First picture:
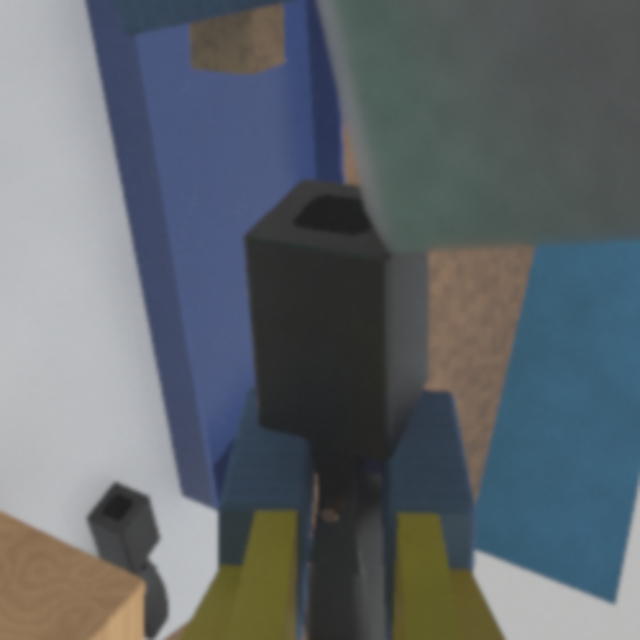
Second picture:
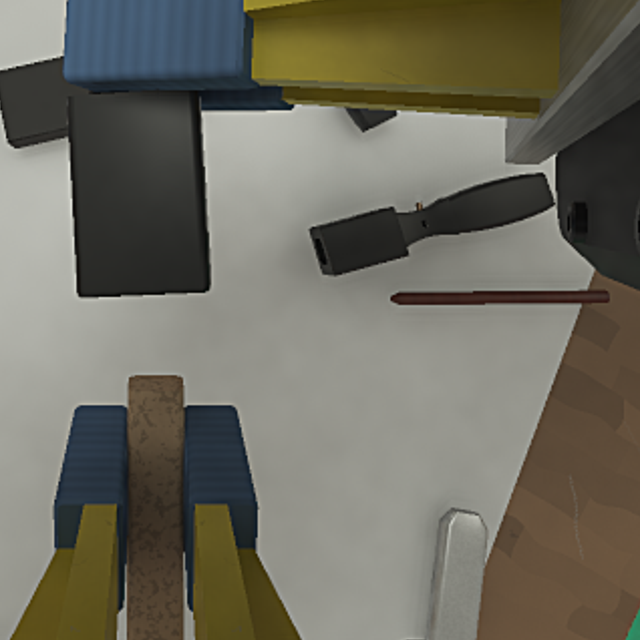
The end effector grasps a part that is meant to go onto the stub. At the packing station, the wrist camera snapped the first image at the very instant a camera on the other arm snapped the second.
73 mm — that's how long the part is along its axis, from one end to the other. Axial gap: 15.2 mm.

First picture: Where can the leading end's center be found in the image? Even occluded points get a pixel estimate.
[339, 213]

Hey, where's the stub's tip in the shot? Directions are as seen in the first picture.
[238, 64]

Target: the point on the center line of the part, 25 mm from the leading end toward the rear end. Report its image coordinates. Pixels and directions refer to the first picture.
[347, 411]

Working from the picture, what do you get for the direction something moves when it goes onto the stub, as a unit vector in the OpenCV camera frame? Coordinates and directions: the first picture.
[0.00, -0.96, -0.28]

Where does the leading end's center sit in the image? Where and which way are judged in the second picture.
[149, 286]

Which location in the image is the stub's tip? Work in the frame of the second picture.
[155, 382]

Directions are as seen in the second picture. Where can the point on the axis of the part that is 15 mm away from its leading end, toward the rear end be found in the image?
[142, 168]

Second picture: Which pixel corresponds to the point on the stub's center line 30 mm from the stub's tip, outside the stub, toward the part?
[155, 172]

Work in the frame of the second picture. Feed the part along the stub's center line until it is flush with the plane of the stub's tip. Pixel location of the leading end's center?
[149, 407]

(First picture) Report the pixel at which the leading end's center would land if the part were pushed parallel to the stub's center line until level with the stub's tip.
[338, 73]

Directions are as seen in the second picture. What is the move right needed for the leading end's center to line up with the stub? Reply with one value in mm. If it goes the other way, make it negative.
1

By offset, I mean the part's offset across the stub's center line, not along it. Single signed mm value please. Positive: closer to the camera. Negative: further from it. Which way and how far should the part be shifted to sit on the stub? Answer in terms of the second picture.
-11

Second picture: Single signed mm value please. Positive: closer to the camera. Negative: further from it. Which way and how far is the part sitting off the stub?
11

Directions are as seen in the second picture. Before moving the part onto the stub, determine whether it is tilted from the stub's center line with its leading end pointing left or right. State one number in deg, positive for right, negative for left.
3

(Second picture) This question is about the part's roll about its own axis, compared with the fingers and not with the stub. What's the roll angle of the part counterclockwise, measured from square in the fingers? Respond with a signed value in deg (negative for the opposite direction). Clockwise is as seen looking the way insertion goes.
19

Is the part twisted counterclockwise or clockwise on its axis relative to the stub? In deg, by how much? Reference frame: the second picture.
5° clockwise

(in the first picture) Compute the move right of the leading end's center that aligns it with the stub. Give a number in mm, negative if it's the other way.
-10

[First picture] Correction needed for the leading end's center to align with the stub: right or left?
Left
